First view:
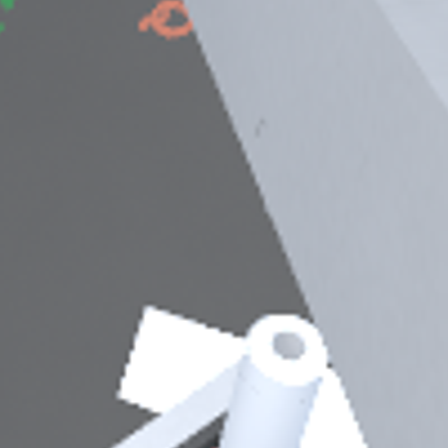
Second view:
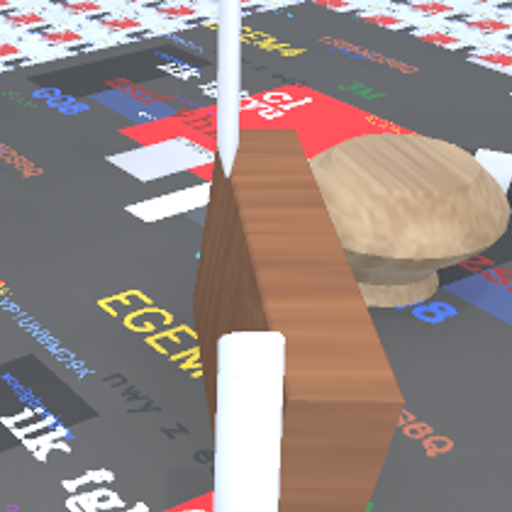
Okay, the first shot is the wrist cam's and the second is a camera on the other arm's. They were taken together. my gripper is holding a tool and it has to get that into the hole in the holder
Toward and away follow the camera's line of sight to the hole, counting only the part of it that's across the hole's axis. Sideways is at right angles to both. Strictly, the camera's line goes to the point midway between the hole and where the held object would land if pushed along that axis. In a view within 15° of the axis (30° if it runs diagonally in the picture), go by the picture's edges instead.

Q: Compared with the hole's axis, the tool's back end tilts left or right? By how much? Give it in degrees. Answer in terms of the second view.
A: 1.0° left
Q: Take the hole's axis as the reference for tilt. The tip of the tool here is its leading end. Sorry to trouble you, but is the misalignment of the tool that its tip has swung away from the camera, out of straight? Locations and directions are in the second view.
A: Yes
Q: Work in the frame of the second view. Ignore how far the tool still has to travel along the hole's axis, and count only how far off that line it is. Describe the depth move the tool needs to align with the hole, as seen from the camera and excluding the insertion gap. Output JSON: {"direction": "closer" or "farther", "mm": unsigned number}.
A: {"direction": "farther", "mm": 2.8}
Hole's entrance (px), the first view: (288, 345)
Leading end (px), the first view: (269, 212)
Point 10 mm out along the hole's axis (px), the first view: (310, 271)
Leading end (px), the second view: (227, 176)
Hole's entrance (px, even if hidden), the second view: (251, 335)
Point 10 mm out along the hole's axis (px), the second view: (255, 232)
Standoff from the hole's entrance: 14.8 mm
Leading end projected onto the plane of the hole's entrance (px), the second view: (222, 332)
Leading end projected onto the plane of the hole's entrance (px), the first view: (241, 324)
